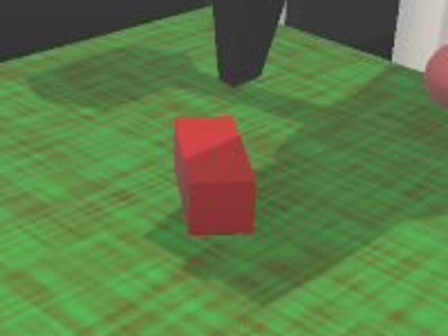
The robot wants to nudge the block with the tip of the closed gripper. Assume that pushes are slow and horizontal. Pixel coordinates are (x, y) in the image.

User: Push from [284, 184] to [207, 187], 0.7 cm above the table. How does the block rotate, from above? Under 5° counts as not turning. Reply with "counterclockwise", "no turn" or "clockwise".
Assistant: clockwise
